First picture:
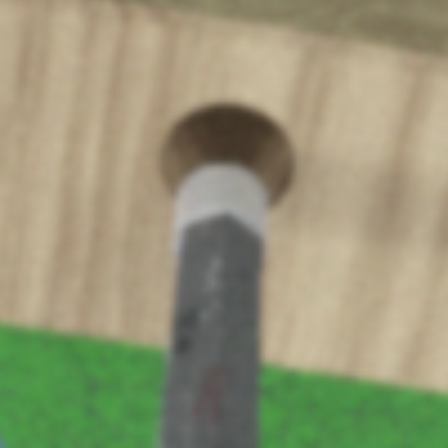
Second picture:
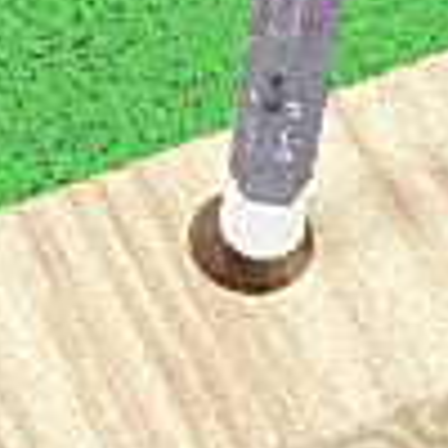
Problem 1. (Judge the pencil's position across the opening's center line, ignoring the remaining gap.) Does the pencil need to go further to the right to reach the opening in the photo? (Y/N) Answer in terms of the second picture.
N
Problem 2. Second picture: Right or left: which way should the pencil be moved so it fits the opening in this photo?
left
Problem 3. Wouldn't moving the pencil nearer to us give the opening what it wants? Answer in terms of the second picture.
No
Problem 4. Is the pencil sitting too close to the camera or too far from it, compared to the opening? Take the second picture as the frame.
Too close
